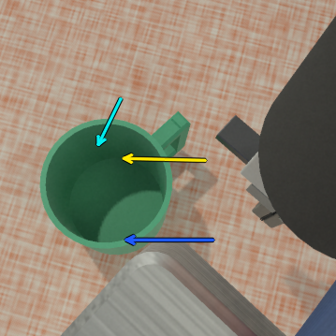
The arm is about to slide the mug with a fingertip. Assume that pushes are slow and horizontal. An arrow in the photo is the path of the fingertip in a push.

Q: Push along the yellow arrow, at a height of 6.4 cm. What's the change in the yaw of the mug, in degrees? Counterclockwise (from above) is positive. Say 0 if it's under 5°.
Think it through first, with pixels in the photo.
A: The push goes from (205, 160) to (124, 158).
In the photo, it goes mostly left.
The center of mass is at (119, 190). Projected to the push's height, it's at (116, 182).
The push's line passes above the center of mass.
Pushing left, above the center of mass, turns it counterclockwise.
Answer: 26
